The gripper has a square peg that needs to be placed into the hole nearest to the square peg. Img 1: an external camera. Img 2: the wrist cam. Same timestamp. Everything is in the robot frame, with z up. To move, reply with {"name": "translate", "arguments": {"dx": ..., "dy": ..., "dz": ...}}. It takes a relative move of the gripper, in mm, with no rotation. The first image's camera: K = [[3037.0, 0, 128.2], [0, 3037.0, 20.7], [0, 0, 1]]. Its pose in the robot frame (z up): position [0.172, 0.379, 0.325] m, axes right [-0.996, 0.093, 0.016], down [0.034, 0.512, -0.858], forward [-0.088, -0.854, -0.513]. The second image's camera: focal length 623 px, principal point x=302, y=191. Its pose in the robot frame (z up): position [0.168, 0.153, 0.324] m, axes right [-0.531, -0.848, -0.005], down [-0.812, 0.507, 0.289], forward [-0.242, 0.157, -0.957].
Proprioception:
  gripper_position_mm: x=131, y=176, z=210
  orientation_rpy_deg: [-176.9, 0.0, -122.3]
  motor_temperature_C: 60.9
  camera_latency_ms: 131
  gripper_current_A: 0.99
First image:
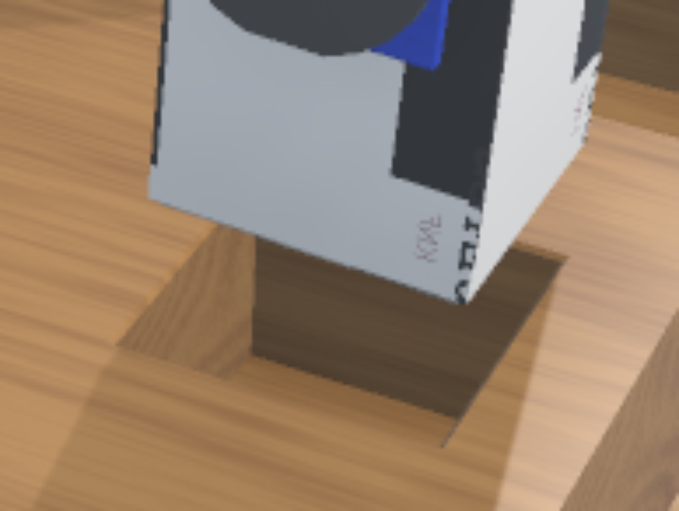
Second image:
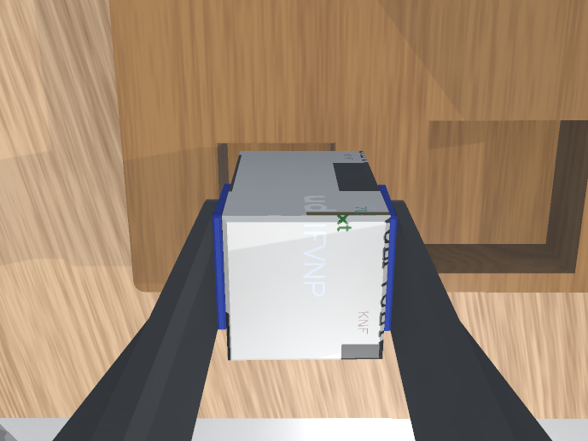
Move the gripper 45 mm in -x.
{"name": "translate", "arguments": {"dx": -45, "dy": 0, "dz": 0}}
